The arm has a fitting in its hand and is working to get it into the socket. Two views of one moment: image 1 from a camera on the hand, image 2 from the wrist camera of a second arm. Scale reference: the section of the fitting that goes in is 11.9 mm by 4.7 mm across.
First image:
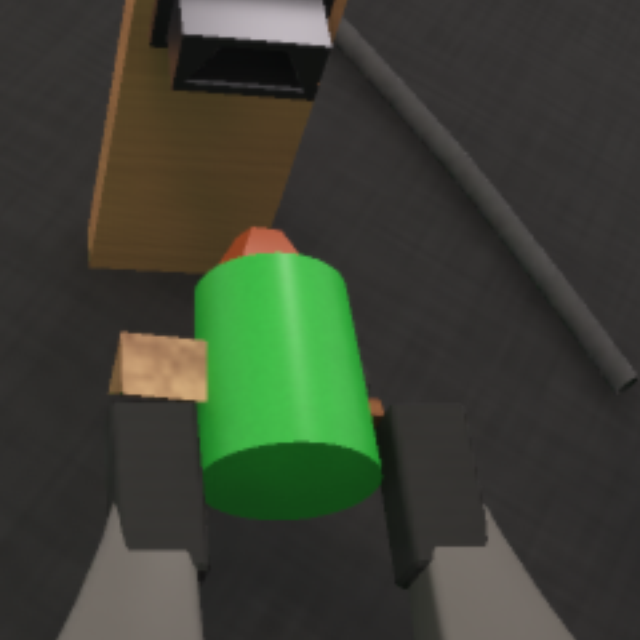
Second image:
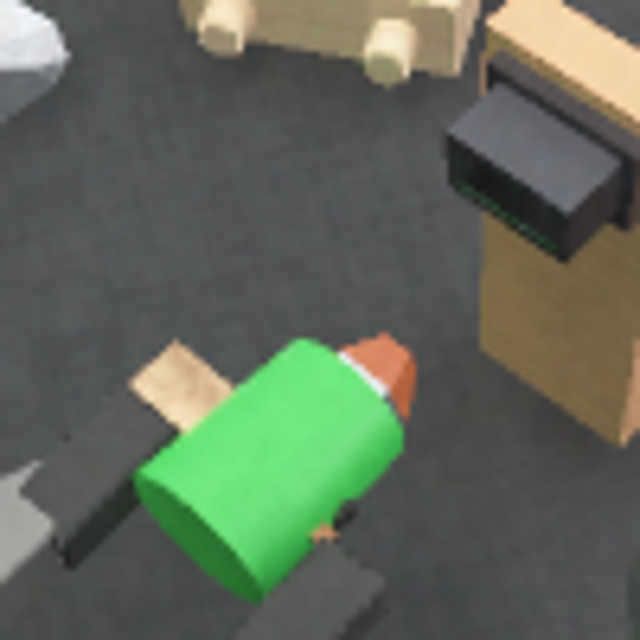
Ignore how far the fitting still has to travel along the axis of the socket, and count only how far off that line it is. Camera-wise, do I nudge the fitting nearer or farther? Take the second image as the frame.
nearer

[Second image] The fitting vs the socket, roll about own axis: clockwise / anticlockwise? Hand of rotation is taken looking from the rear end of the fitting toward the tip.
clockwise

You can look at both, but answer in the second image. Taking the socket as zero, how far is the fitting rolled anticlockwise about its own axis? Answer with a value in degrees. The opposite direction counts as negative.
-6

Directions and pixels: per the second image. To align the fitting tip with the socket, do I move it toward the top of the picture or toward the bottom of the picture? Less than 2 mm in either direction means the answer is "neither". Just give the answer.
up

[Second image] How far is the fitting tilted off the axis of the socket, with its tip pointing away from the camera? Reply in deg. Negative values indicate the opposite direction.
0
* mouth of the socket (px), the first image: (250, 68)
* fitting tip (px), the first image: (263, 234)
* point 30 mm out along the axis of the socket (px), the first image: (276, 267)
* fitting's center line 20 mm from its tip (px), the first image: (279, 382)
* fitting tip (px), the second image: (397, 349)
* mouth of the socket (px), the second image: (505, 198)
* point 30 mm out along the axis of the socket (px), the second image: (326, 367)
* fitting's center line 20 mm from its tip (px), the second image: (275, 465)
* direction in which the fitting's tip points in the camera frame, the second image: [0.66, -0.67, 0.34]
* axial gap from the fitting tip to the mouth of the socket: 20.0 mm
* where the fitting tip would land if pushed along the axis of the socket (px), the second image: (511, 241)
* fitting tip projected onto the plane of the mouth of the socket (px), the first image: (248, 108)
